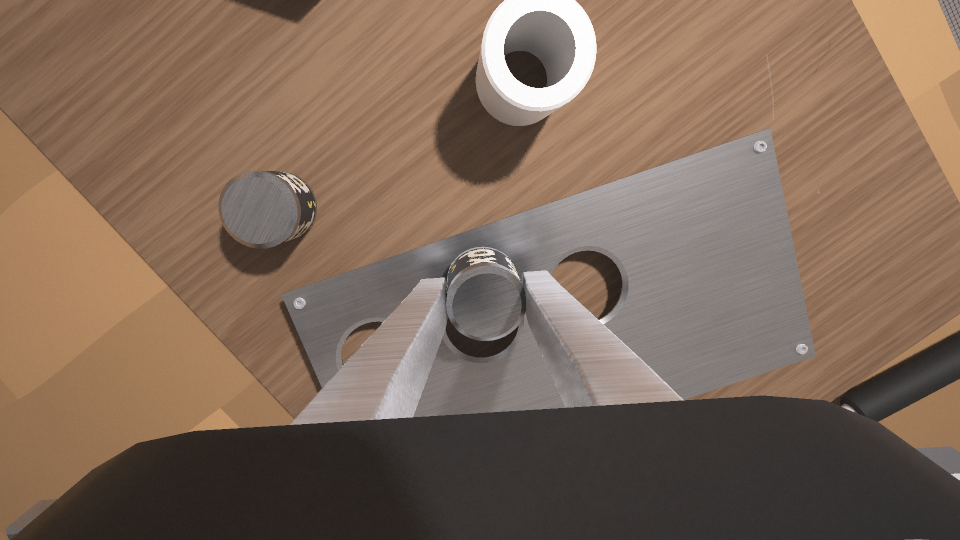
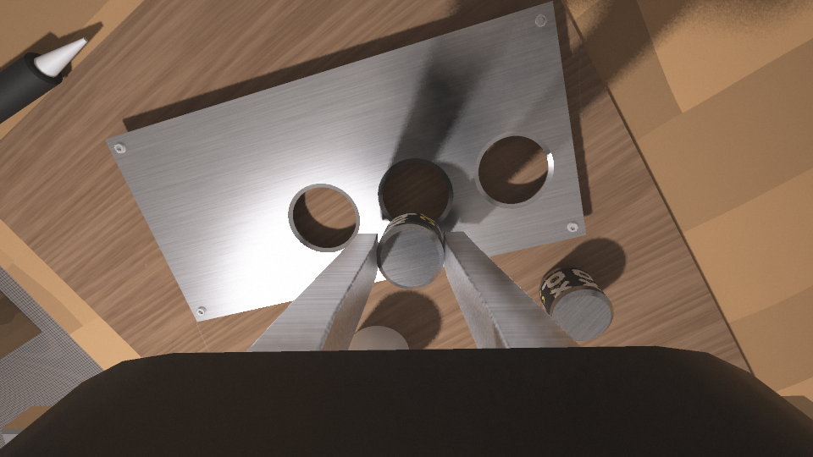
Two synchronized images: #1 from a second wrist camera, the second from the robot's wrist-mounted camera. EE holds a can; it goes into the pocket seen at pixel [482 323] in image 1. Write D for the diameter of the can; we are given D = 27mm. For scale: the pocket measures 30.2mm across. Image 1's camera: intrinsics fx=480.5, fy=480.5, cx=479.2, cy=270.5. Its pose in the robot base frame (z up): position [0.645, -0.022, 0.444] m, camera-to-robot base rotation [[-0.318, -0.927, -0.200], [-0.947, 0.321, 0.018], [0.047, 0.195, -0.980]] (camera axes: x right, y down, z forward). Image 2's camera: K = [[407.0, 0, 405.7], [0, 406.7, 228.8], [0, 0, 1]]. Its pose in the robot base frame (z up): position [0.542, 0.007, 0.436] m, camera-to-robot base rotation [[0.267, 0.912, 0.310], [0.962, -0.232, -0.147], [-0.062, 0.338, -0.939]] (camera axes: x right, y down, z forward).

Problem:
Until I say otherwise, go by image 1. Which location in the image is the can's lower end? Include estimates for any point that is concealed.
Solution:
(481,279)
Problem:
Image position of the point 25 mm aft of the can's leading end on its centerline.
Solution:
(486,302)
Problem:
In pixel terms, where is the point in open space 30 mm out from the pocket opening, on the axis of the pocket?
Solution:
(486,349)
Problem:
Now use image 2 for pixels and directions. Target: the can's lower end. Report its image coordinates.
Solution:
(413,239)
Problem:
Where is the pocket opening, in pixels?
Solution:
(415,196)
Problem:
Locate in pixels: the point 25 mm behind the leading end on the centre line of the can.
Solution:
(410,256)
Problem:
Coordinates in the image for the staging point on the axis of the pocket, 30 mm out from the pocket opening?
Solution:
(412,216)
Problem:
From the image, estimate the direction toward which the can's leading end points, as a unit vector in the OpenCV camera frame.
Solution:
[0.06, -0.23, 0.97]
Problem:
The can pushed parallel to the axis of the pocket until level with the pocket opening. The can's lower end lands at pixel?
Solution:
(413,235)
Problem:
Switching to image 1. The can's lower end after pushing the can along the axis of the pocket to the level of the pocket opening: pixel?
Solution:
(481,276)
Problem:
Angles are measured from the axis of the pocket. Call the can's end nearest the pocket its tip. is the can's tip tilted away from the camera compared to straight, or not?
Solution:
no
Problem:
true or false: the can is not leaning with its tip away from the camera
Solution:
true
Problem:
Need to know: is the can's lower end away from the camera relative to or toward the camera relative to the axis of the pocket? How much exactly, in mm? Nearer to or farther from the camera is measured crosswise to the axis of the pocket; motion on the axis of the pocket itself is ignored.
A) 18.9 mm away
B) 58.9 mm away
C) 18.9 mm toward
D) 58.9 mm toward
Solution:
C
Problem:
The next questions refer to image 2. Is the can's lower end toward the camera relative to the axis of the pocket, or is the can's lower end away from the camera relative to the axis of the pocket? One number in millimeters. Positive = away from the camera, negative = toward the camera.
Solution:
+19.2
